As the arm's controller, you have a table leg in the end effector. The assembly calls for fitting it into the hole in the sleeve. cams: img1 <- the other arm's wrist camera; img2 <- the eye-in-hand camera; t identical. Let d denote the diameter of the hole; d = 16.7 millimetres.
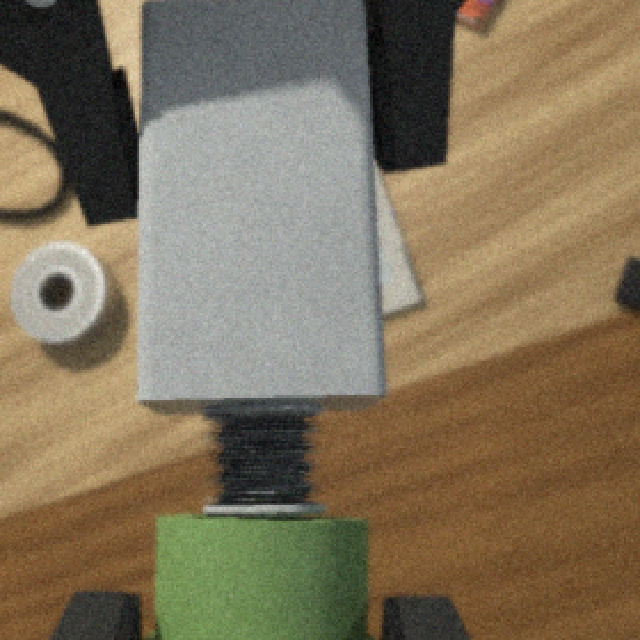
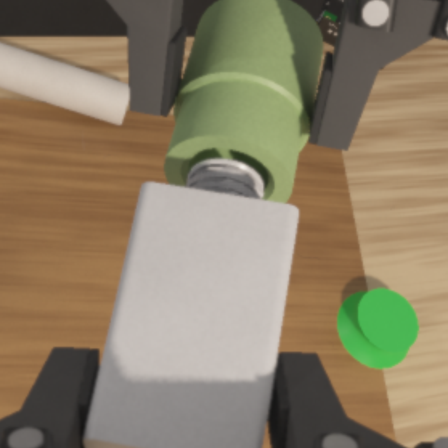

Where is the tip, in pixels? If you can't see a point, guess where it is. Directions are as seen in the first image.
[264, 514]
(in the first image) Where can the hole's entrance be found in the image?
[263, 517]
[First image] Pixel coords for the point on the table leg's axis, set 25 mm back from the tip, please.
[260, 316]
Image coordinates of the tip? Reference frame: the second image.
[225, 181]
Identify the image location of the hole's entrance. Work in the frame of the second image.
[227, 179]
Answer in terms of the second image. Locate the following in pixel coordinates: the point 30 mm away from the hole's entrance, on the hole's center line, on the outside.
[196, 308]
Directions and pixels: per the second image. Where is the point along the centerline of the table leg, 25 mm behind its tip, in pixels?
[205, 287]
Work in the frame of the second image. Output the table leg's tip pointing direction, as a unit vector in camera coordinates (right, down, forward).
[0.17, -0.83, 0.53]
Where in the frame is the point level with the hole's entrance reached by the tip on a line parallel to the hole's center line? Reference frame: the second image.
[226, 179]
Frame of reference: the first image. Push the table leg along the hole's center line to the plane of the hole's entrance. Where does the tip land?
[264, 517]
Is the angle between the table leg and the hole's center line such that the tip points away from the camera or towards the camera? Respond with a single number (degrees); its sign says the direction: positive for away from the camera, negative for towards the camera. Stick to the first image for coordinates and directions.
0
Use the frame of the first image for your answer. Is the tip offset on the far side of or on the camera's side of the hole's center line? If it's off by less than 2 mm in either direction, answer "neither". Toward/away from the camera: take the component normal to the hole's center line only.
neither
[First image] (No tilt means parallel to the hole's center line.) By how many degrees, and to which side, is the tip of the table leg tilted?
2° to the right
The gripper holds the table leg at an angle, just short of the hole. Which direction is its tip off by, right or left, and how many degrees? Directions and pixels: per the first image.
Right, 2 degrees
